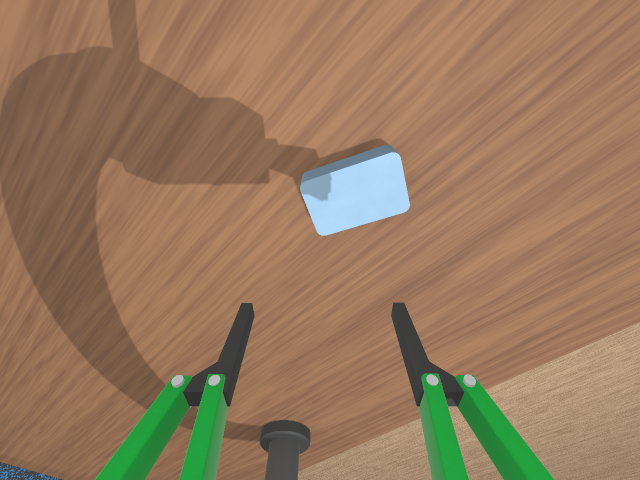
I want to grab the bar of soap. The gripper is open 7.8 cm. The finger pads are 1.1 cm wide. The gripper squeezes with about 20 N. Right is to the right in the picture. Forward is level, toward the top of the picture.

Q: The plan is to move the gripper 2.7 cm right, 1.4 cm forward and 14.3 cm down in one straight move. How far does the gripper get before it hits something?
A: About 11.8 cm
